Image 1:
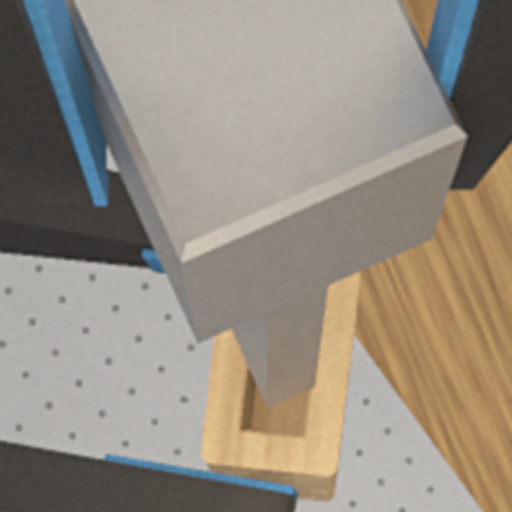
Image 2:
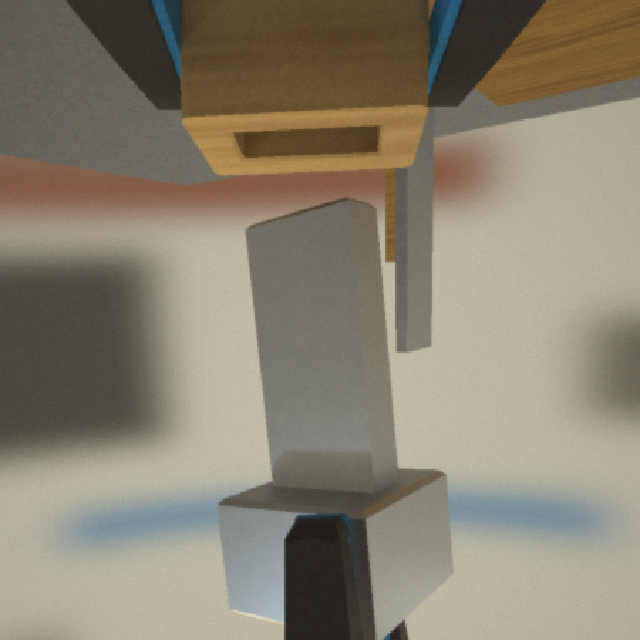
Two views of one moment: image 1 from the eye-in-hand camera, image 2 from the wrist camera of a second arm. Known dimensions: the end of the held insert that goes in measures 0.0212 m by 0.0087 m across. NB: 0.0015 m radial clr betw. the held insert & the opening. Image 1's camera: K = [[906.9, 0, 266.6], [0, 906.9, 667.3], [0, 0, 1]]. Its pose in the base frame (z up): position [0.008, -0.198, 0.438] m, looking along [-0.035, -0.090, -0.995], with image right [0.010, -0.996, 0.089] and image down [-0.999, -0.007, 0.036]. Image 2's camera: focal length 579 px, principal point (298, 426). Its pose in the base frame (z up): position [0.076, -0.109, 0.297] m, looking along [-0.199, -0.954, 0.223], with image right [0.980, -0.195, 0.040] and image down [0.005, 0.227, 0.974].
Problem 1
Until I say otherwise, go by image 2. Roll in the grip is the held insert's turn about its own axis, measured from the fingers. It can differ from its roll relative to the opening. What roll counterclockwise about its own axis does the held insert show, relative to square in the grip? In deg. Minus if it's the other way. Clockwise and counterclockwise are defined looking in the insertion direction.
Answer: 23
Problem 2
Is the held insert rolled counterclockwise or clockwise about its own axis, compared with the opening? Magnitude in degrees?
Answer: counterclockwise, 31°
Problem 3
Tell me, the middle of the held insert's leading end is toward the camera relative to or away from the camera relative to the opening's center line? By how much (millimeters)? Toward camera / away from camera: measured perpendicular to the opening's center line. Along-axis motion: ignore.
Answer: toward, 1.9 mm
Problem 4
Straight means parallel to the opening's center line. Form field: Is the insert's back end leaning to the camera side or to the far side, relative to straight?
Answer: The back end leans 2° to the far side.
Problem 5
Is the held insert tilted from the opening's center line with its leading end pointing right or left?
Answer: left
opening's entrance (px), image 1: (279, 366)
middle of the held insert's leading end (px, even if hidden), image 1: (265, 342)
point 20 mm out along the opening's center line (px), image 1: (273, 328)
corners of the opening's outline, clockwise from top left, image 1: (255, 295), (319, 302), (303, 436), (240, 429)
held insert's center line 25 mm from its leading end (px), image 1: (263, 271)
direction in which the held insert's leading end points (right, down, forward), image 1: [0.01, 0.05, 1.00]
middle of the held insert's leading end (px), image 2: (308, 214)
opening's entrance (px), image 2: (308, 145)
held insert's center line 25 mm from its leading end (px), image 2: (322, 362)
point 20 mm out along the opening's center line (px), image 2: (309, 264)
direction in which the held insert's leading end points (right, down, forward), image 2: [-0.10, -0.99, -0.11]
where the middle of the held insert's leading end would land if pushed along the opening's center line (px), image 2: (307, 140)
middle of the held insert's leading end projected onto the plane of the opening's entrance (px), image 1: (269, 364)
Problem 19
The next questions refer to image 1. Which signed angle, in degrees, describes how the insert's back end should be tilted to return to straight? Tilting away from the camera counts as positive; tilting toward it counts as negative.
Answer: -4°
